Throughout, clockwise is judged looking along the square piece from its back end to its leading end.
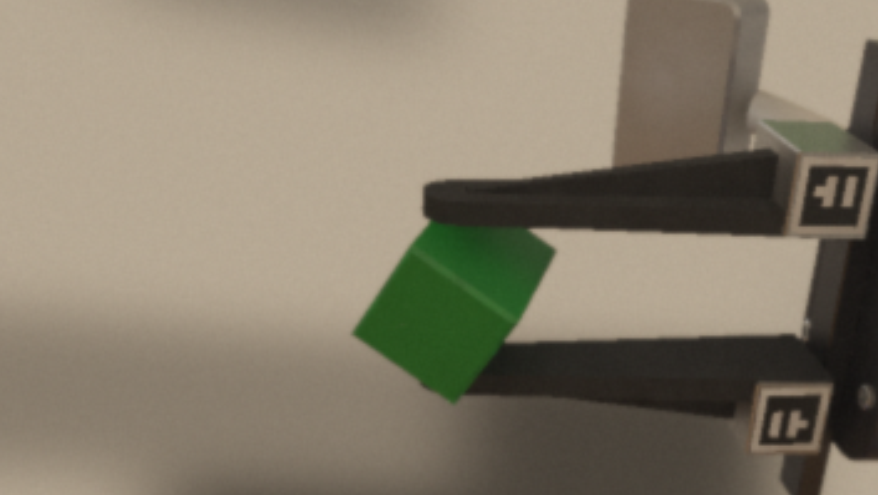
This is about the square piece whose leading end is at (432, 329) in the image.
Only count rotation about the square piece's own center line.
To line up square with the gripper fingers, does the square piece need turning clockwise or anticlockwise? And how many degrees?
30 degrees clockwise
